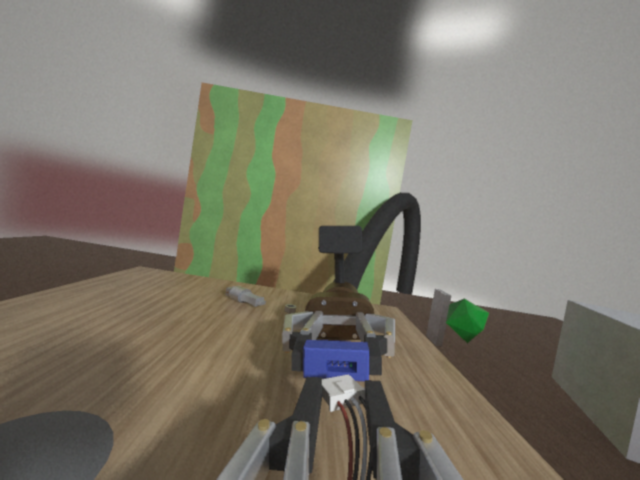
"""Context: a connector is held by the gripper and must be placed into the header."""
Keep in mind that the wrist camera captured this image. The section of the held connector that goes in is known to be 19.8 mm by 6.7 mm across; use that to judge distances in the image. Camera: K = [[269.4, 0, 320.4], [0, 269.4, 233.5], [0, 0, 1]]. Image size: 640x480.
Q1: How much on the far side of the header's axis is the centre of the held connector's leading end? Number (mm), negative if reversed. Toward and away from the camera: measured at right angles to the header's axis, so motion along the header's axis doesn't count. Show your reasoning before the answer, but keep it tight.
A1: Leading end at [333, 383], header at [341, 366]
Gap along the axis ≈ 22.8 mm
Pushed straight in, it lands at [335, 365]
Its miss has a component of 0.3 px towards the camera
Scale that way ≈ 1.53 px/mm
Offset = 0.3 / 1.53 = 0.2 mm
Answer: -0.2
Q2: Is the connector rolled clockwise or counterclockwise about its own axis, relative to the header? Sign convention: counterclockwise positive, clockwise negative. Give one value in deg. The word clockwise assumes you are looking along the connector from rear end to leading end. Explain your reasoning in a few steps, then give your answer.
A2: Across its leading end, its midline runs from [317, 386] to [348, 380]
Matched to the header, that would run from [317, 386] to [348, 380]
So it's rolled about 0°
Answer: 0
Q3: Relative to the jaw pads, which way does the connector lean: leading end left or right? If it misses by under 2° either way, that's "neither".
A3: left
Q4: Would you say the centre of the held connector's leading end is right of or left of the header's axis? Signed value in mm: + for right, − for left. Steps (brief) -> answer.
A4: Leading end at [333, 383], header at [341, 366]
Gap along the axis ≈ 22.8 mm
Pushed straight in, it lands at [335, 365]
Its miss has a component of 6.6 px left
Scale that way ≈ 1.51 px/mm
Offset = 6.6 / 1.51 = 4.4 mm
Answer: -4.4
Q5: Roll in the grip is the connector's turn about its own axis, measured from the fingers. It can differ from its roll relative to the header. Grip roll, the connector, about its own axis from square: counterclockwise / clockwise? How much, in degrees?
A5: 0°
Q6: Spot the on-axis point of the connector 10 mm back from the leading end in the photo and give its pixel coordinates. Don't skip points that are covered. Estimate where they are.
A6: [341, 391]
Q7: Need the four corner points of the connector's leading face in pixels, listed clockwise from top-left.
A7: [317, 380], [348, 374], [348, 385], [317, 392]
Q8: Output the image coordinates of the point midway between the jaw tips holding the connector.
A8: [343, 390]
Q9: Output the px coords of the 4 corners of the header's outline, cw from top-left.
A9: [326, 360], [357, 361], [357, 373], [326, 371]
